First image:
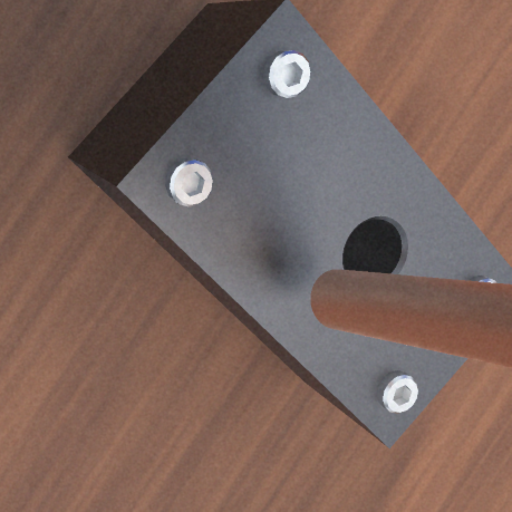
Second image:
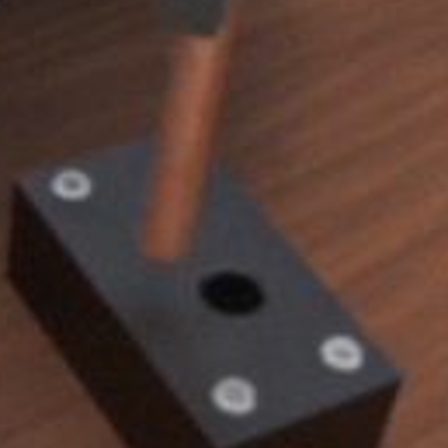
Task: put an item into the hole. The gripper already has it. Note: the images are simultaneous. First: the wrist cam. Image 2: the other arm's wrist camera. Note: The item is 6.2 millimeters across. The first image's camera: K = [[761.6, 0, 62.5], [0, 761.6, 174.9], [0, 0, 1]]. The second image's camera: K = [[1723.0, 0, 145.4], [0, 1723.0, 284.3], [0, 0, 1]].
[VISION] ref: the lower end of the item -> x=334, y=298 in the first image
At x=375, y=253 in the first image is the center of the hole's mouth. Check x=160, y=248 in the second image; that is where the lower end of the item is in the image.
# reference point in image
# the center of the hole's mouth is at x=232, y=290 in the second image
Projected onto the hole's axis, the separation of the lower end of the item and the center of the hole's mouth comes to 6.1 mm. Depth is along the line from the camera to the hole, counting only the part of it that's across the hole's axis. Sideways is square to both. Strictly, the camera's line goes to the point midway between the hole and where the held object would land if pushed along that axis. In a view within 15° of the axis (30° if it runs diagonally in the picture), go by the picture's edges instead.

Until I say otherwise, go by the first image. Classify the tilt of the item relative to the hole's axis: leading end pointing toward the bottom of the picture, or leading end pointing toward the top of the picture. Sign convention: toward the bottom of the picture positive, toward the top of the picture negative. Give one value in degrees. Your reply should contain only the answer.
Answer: 13

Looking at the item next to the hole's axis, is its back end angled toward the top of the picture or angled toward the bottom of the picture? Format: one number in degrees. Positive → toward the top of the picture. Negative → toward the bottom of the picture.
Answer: 13

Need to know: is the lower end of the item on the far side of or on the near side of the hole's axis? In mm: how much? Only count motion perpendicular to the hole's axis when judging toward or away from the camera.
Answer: Near side, 7.2 mm

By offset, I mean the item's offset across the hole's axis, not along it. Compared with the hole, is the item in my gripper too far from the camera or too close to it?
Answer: It's too close to the camera.

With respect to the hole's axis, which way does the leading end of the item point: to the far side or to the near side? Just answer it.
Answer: Far side

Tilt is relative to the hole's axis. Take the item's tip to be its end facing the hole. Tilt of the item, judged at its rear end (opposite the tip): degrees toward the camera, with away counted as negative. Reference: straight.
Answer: 7°

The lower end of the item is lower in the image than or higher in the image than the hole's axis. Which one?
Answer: Lower

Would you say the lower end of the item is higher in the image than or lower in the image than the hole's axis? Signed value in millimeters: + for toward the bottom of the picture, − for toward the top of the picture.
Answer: 6.4

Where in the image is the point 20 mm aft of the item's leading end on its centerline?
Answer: x=484, y=321

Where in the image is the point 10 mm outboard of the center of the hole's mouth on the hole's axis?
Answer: x=439, y=280

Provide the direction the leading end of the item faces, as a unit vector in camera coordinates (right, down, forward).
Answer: [-0.25, 0.07, 0.97]

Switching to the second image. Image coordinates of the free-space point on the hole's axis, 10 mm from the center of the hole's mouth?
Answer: x=245, y=232

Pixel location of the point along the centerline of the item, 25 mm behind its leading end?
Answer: x=198, y=59

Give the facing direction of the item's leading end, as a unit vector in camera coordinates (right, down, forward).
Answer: [-0.17, 0.84, 0.51]

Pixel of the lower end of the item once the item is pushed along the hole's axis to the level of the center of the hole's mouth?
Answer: x=154, y=284

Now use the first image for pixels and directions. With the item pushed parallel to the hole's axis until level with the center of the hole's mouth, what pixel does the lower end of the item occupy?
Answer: x=302, y=280
